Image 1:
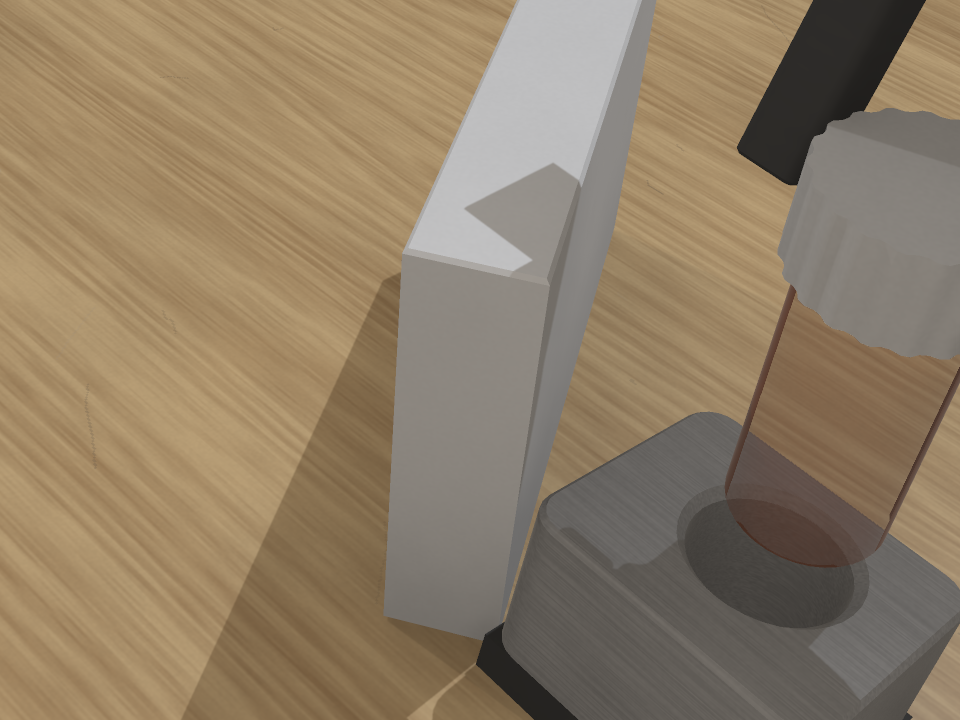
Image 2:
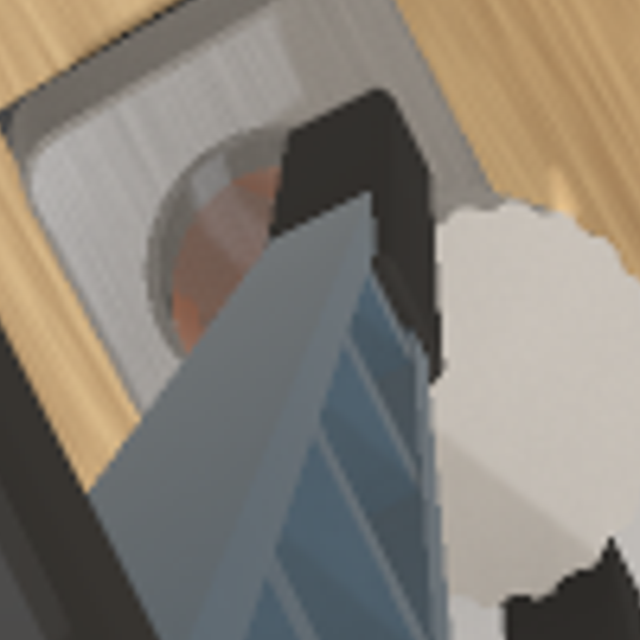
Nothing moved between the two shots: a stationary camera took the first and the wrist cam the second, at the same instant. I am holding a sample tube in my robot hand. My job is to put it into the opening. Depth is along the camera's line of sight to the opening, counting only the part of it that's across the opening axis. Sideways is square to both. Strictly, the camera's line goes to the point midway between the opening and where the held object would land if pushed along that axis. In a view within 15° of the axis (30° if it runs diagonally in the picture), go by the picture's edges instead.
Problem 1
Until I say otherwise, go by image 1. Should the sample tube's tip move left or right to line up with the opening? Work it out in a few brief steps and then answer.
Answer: Leading end at x=805, y=504, opening at x=772, y=552
Gap along the axis ≈ 10.0 mm
Pushed straight in, it lands at x=783, y=552
Its miss has a component of 9.4 px right
Scale that way ≈ 6.91 px/mm
Offset = 9.4 / 6.91 = 1.4 mm
So: Left
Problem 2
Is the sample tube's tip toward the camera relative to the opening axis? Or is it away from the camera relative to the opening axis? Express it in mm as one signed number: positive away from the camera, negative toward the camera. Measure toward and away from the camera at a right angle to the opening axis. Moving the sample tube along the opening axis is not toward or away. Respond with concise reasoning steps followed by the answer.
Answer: Image 1: leading end at x=805, y=504, opening at x=772, y=552
Image 2: leading end at x=279, y=282, opening at x=277, y=260
Let g be the gap along the axis, d the offset away from image 1's camera, and s the offset to the right in image 1
s ≈ 1.4 mm
In image 1 it looks 8.2 mm out along the axis: 0.76 g + 0.65 d = 8.2
In image 2 it looks -1.2 mm across the axis (right is positive): -0.98 d - 0.19 s = -1.2
Solving: g = 10.0 mm, d = 1.0 mm
So: +1.0
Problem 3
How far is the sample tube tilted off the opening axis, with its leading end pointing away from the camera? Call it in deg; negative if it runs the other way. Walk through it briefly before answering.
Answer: If it were straight, the sample tube would be seen about 52° from end-on
It's seen about 43° from end-on
Its rear end leans 52 - 43 = 9° toward the camera, so its leading end points away from the camera
So: +9
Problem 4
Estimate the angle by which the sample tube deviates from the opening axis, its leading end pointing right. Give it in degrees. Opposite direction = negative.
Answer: +2
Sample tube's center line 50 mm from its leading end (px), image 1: x=912, y=239
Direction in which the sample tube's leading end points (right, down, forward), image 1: [-0.10, 0.71, 0.70]
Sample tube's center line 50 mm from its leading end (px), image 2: x=460, y=378
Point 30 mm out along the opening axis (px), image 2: x=334, y=336
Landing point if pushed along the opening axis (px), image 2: x=262, y=259
